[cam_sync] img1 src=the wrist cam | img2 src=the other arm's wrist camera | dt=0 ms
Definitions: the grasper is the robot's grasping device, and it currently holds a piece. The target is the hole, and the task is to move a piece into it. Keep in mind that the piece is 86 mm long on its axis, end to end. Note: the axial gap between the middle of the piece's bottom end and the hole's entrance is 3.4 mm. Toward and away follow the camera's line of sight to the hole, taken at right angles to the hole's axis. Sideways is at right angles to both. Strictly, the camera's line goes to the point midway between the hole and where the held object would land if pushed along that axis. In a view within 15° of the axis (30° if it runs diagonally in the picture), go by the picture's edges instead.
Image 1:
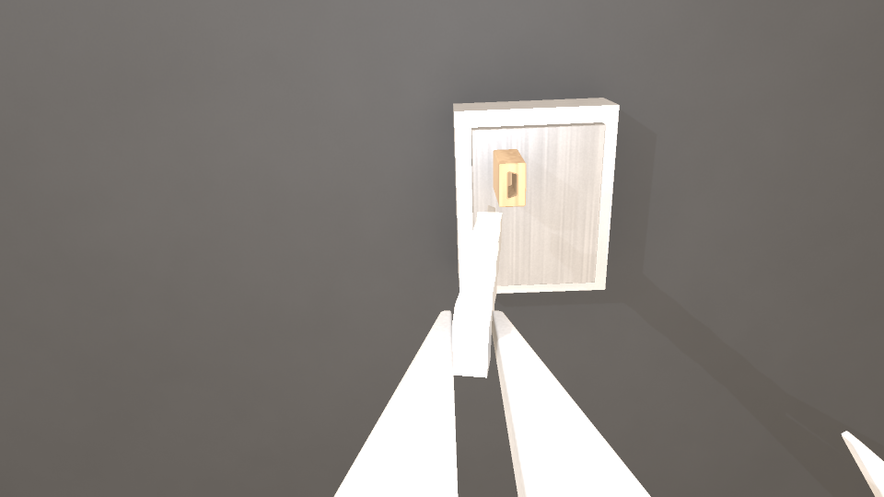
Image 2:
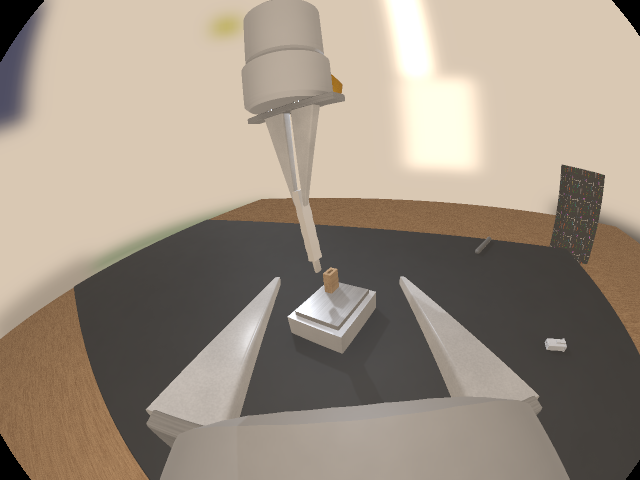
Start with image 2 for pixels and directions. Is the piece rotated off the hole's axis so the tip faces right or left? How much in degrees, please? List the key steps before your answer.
Tip at (318, 271)
50 mm back along its center line: (307, 225)
If it were straight, that would be at (312, 226)
The difference has a component of 5.5 px left
At about 1.02 px/mm, that's 5.5 / 1.02 = 5.4 mm
Its rear end leans asin(5.4 / 50) = 6° that way, so its tip points right
Answer: Right, 6°
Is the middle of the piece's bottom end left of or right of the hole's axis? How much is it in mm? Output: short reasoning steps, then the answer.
Tip at (318, 271), hole at (330, 271)
Gap along the axis ≈ 3.4 mm
Pushed straight in, it lands at (319, 274)
Its miss has a component of 11.4 px left
Scale that way ≈ 0.94 px/mm
Offset = 11.4 / 0.94 = 12.1 mm
Answer: Left, 12.1 mm
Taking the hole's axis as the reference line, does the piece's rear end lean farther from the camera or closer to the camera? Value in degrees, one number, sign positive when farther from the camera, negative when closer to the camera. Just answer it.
5
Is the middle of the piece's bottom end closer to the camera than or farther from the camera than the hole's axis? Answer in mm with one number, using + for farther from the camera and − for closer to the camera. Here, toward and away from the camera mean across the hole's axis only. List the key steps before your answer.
Image 2: tip at (318, 271), hole at (330, 271)
Image 1: tip at (491, 216), hole at (512, 185)
Let g be the gap along the axis, d the offset away from image 2's camera, and s the offset to the right in image 2
s ≈ -12.1 mm
In image 2 it looks 1.3 mm out along the axis: 0.88 g + 0.48 d + 0.01 s = 1.3
In image 1 it looks 6.7 mm out along the axis: 0.3 g - 0.93 d - 0.23 s = 6.7
Solving: g = 3.3 mm, d = -3.1 mm
Answer: -3.1
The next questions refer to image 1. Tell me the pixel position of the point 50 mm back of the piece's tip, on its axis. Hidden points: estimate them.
(481, 277)
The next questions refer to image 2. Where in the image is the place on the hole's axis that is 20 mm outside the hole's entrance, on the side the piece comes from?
(328, 254)
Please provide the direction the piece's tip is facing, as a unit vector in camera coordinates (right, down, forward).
[0.21, 0.93, 0.32]
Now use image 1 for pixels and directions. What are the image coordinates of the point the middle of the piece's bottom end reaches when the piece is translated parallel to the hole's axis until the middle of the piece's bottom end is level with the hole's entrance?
(490, 213)
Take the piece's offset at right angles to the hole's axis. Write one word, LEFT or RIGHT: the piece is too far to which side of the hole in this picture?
LEFT
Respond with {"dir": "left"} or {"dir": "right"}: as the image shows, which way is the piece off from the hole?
{"dir": "left"}
